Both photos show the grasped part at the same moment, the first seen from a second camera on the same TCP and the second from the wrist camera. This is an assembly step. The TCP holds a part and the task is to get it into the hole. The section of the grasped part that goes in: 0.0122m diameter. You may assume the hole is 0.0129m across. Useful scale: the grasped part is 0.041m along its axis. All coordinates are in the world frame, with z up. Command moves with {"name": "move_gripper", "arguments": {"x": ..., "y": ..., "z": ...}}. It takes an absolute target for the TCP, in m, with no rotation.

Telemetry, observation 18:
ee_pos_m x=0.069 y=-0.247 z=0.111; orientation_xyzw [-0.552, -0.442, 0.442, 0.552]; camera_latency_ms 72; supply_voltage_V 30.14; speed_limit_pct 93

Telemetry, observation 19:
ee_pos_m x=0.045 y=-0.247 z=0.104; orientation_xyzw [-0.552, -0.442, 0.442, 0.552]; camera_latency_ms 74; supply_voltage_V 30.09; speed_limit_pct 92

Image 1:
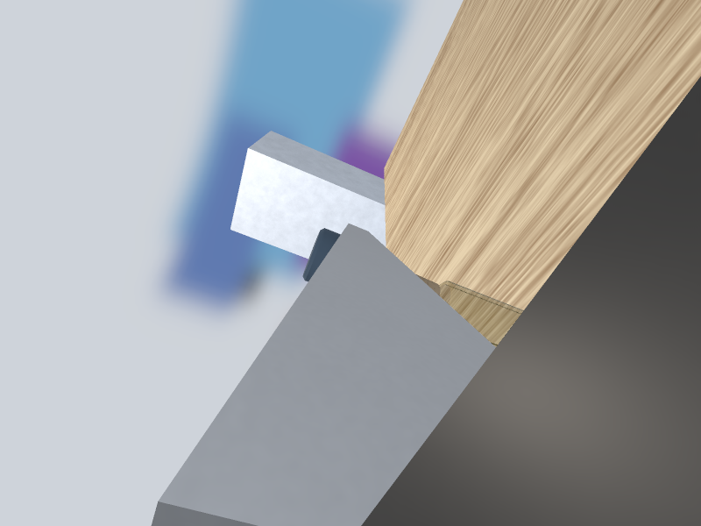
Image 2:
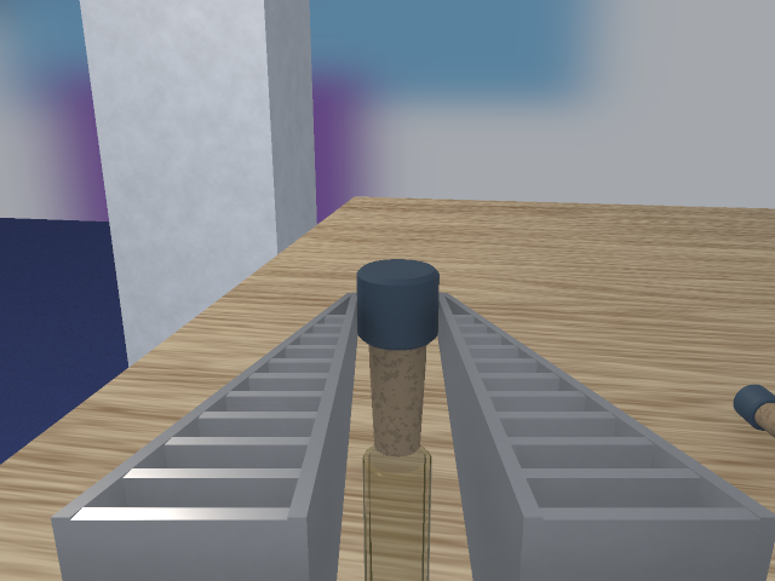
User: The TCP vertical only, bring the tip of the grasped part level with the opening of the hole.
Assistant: {"name": "move_gripper", "arguments": {"x": 0.045, "y": -0.247, "z": 0.102}}
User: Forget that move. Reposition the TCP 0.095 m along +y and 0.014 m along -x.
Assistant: {"name": "move_gripper", "arguments": {"x": 0.031, "y": -0.152, "z": 0.104}}
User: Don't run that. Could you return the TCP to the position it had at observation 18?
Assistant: {"name": "move_gripper", "arguments": {"x": 0.069, "y": -0.247, "z": 0.111}}
